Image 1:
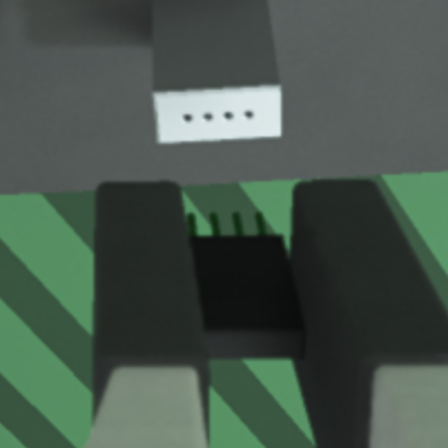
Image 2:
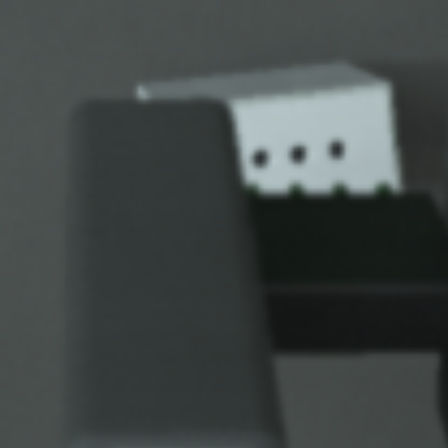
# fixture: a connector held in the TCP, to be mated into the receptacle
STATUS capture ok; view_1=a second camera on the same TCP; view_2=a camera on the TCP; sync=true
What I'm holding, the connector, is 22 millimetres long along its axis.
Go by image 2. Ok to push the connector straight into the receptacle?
Not yet. Swing the connector's back end 2° to the right and 10° toward the top of the picture, pivoting on its tip. Turn it 5° anticlockwise, as seen from its back end. Then push it straight in.
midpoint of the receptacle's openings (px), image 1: (217, 116)
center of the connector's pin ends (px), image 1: (224, 215)
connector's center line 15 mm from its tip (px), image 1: (239, 300)
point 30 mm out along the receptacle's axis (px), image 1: (230, 300)
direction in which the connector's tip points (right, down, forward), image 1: [0.00, -0.42, 0.91]
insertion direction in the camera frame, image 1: [0.04, -0.57, 0.82]
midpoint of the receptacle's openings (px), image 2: (281, 156)
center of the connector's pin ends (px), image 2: (317, 190)
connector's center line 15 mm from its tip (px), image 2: (347, 274)
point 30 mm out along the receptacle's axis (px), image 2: (351, 218)
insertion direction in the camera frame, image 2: [-0.03, 0.05, 1.00]
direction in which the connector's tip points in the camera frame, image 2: [0.01, -0.12, 0.99]
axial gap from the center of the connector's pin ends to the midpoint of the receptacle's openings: 17.6 mm
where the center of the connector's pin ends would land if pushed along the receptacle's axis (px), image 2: (280, 158)
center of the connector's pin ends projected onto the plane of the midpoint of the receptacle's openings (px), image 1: (218, 116)
